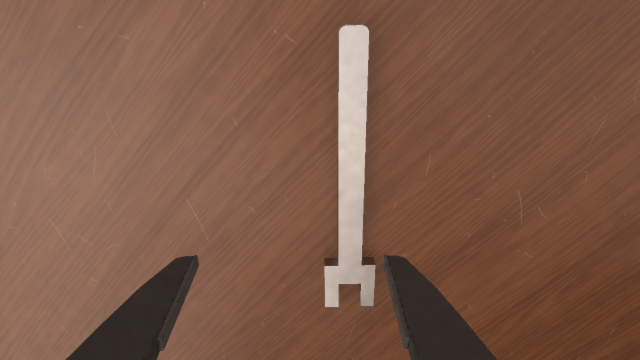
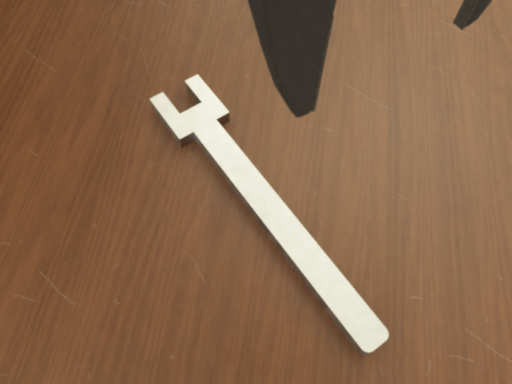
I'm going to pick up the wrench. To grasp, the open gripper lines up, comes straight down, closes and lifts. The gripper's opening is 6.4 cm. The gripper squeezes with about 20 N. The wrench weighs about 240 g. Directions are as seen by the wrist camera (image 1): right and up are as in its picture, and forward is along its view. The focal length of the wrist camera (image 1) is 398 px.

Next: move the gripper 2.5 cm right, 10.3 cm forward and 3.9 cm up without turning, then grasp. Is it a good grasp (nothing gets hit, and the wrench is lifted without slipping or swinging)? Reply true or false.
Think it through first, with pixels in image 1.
Open fingertips: (292, 161) and (398, 161)
Their height above the table: 0.4 cm
Way in: clear.
The fingers overlap it by 0.5 cm from their tips.
Width at the pads: 1.5 cm
Once gripped, the pads press on it head-on.
Weight: about 240 g
Center of mass: (350, 198), 2.5 cm horizontally from the middle of where it's gripped
The pads can hold that.
Answer: true
